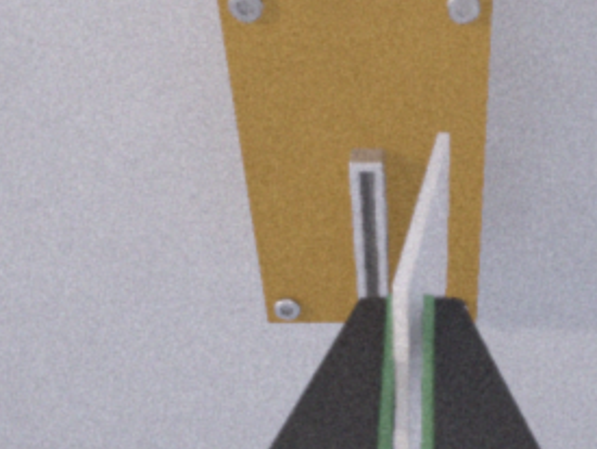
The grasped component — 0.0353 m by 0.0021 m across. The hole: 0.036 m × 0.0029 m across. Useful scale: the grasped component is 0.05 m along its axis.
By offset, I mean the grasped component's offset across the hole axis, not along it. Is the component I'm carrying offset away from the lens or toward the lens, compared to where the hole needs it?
It's offset toward the lens.
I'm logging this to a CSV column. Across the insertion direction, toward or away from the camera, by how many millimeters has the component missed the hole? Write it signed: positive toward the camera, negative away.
14.4
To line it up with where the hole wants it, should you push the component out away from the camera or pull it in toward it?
Push out
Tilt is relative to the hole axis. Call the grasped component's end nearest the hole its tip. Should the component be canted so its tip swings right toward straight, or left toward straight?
Left
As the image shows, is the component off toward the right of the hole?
Yes
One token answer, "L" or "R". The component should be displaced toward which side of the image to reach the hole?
L
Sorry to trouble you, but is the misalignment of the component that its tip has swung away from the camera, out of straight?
Yes
